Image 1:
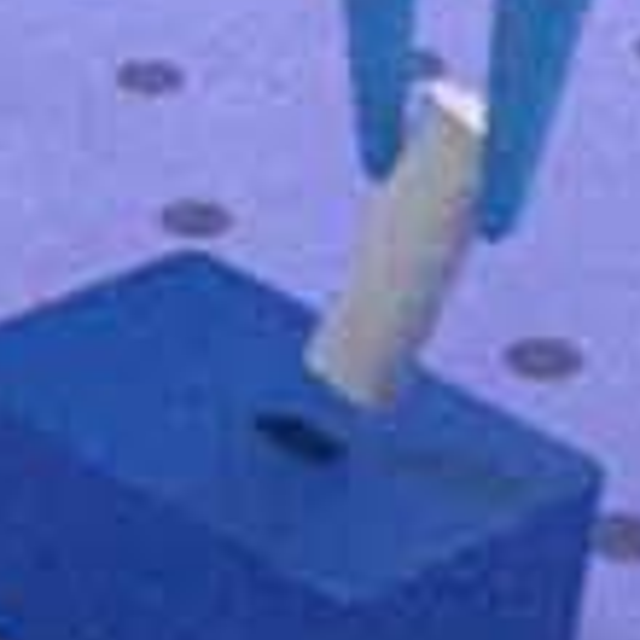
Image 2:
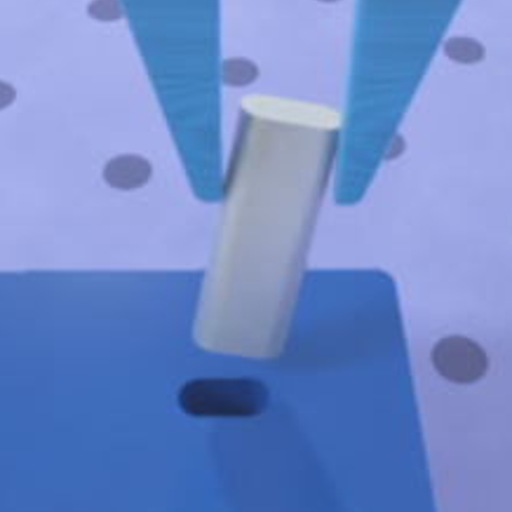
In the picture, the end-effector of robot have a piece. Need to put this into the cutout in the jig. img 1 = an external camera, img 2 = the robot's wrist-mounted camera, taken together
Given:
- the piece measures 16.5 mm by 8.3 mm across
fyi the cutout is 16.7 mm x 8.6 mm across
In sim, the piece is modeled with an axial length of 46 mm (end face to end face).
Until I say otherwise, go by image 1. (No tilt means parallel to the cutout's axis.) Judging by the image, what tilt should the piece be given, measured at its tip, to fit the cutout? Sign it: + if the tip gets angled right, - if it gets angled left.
15.5°

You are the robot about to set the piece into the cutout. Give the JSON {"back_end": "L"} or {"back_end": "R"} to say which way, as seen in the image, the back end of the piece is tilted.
{"back_end": "R"}

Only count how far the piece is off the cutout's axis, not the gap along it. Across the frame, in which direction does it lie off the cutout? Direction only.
right

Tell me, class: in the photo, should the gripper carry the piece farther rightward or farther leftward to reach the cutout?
It should carry it farther leftward.

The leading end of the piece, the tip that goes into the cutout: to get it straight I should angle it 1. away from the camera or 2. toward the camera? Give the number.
1

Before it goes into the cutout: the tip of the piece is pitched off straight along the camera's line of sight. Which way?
Toward the lens

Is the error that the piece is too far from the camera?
Yes

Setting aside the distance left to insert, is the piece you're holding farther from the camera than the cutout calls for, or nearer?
Farther

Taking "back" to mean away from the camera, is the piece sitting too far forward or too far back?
too far back
